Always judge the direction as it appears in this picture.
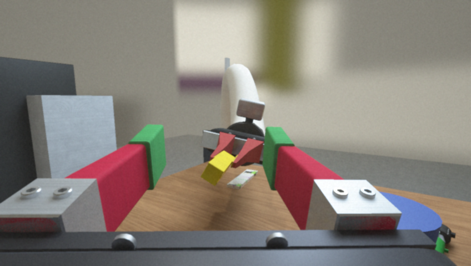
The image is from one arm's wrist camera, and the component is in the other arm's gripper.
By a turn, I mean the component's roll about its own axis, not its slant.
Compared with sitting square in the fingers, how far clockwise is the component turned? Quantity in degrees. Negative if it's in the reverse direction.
+18.6
